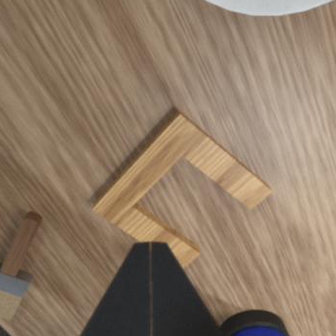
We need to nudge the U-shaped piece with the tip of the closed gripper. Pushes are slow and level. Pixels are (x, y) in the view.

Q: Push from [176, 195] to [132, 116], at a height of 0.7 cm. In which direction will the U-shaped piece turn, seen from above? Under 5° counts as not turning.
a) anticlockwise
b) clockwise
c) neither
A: c
